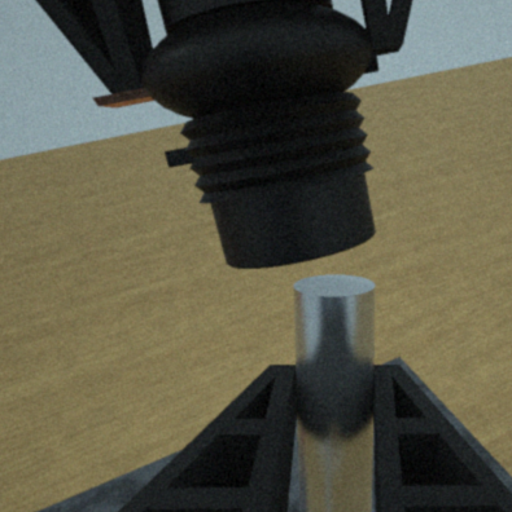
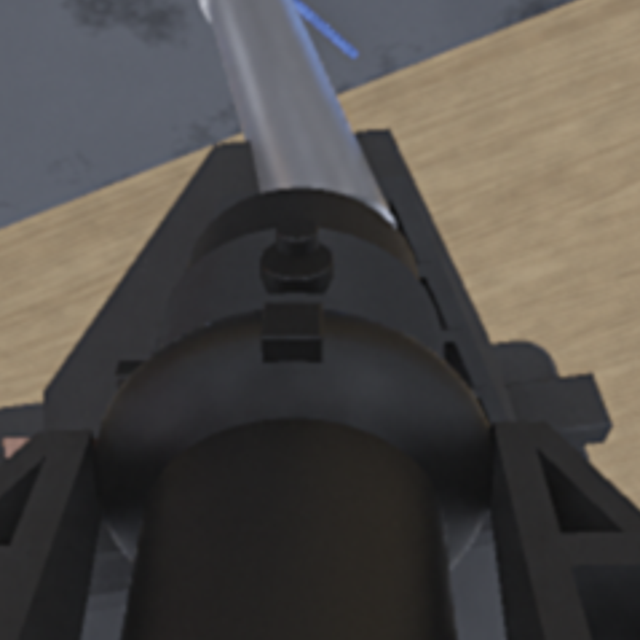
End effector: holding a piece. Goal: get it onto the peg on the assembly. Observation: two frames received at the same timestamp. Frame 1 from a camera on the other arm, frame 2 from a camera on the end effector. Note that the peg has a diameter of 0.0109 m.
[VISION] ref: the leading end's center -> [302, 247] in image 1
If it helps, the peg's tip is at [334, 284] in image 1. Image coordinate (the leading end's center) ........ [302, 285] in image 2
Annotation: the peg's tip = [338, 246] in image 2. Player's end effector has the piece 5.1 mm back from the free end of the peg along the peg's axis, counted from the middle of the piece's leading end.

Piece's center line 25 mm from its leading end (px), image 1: [256, 44]
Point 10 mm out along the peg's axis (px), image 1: [334, 210]
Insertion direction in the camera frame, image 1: [-0.02, 0.96, 0.27]
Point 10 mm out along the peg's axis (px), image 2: [363, 313]
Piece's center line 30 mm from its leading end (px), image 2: [293, 563]
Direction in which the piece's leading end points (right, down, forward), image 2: [-0.03, -0.53, 0.84]
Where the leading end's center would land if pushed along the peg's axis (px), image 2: [292, 252]
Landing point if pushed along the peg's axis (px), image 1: [303, 284]
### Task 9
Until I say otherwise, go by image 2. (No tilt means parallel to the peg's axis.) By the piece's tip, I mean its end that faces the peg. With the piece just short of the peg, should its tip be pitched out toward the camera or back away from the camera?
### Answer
Out toward the camera
